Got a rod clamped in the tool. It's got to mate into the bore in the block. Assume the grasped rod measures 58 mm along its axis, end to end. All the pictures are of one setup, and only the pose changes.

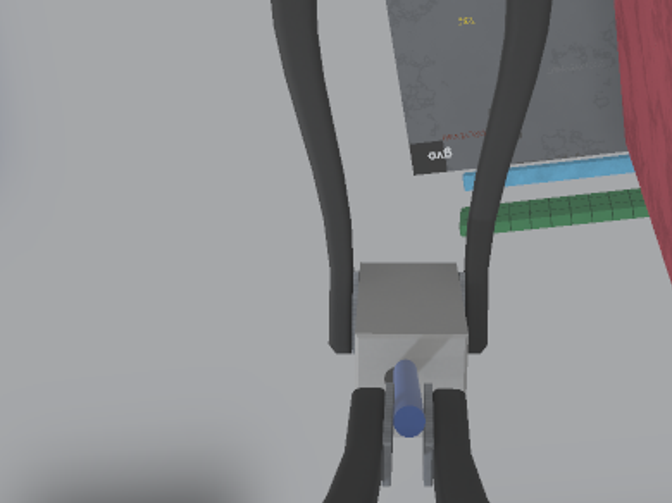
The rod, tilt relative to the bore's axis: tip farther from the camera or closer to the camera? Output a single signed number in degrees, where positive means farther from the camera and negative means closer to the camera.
20
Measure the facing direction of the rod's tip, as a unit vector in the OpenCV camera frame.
[-0.05, 0.06, 1.00]
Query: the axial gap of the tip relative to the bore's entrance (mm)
1.4 mm

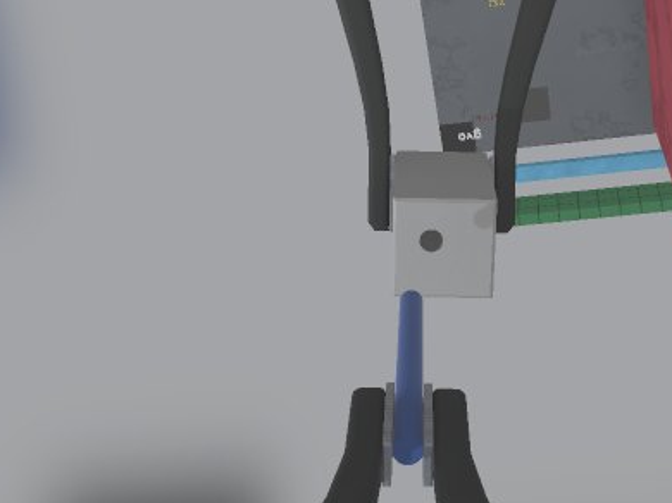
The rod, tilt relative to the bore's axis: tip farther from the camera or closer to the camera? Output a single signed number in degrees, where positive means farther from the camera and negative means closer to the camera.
2
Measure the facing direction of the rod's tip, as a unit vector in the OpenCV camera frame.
[-0.03, -0.25, 0.97]
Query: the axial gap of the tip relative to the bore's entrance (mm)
23.0 mm

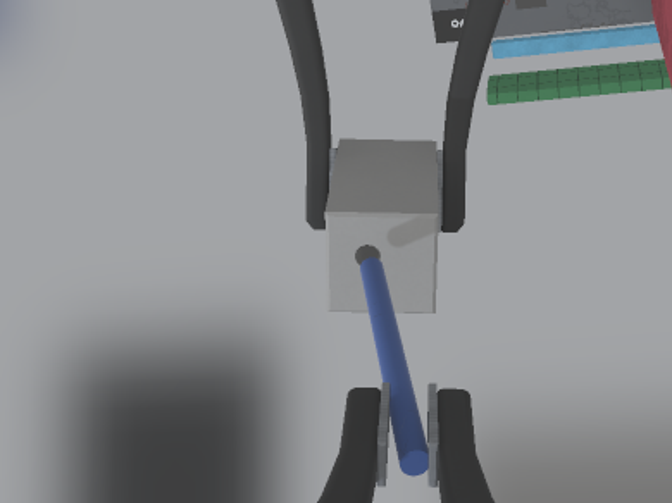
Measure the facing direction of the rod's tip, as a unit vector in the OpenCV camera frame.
[-0.17, -0.40, 0.90]
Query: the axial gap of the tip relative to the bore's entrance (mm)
7.3 mm

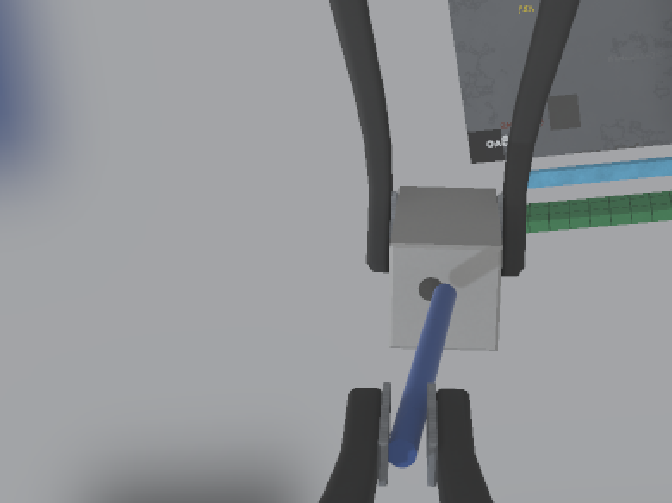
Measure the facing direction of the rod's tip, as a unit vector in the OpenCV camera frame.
[0.10, -0.28, 0.95]
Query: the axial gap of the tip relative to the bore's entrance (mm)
4.7 mm

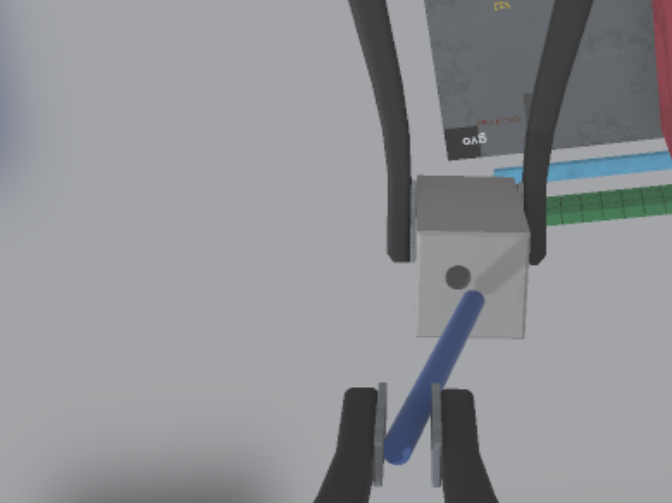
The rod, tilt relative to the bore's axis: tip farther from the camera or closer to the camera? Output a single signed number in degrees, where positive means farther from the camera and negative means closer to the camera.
3
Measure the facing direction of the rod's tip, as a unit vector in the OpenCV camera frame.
[0.21, -0.26, 0.94]
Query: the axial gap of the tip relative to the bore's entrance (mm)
4.5 mm

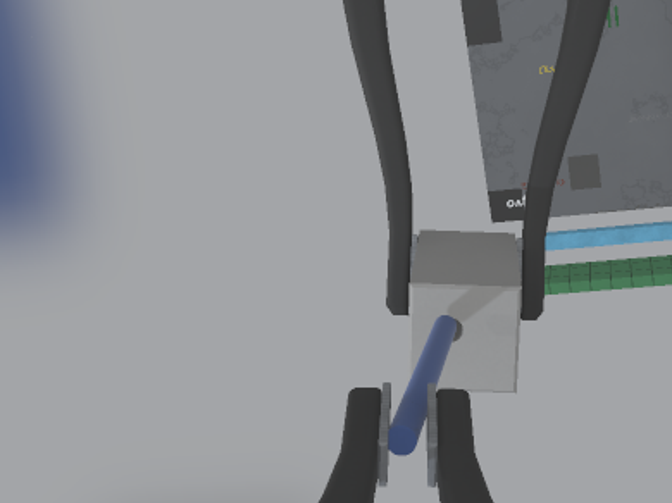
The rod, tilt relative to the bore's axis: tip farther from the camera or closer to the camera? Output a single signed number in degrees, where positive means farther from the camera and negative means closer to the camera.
5
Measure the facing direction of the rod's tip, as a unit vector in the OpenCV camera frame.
[0.10, -0.14, 0.98]
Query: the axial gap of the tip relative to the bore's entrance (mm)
4.0 mm

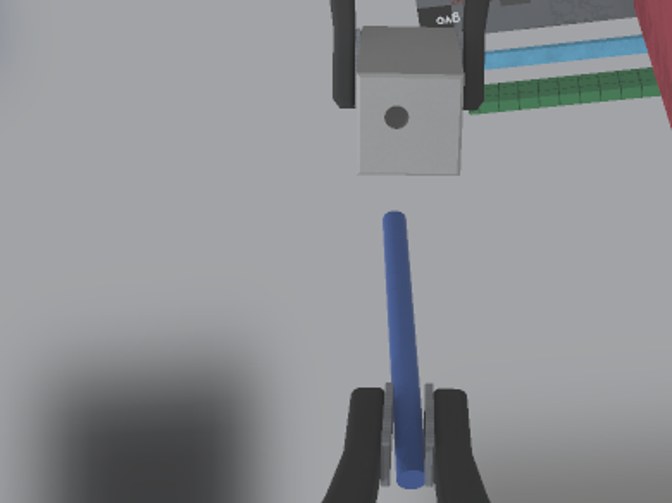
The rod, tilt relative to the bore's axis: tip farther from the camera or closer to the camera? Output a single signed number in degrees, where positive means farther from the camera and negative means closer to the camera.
-15
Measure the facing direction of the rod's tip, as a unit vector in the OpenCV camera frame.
[-0.08, -0.61, 0.79]
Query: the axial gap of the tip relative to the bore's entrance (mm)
29.0 mm

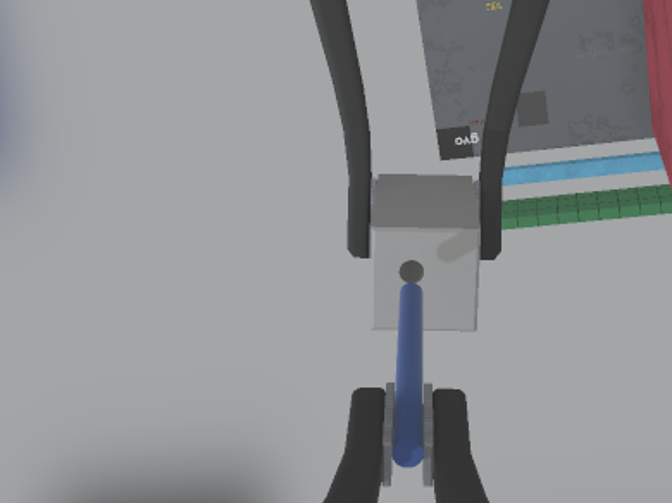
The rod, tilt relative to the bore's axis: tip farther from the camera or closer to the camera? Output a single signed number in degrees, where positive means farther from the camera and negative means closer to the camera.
0
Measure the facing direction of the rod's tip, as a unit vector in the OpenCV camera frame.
[-0.03, -0.29, 0.96]
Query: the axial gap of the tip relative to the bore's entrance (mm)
11.1 mm
